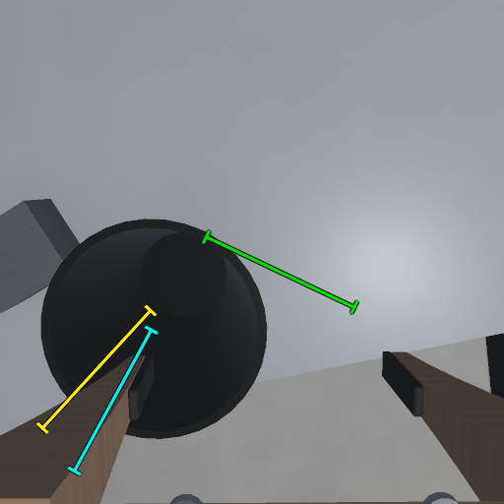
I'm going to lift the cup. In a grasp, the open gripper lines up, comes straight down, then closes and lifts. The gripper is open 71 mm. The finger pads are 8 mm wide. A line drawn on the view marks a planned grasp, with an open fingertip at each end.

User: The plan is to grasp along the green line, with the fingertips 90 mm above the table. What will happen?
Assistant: A finger hits the cup on the way in.
